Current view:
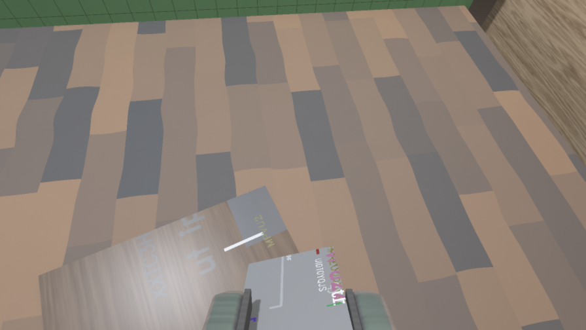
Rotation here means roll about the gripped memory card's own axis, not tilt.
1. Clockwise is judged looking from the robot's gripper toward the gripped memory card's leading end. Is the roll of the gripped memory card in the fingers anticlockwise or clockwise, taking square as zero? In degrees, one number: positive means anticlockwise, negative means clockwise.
13
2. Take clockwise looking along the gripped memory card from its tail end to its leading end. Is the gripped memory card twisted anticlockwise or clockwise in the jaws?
Anticlockwise
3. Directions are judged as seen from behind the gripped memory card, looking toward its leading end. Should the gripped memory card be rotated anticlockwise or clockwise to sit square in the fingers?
Clockwise
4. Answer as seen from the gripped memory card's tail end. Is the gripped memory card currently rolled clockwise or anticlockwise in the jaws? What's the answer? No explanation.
Anticlockwise
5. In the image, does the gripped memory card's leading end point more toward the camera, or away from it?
Away
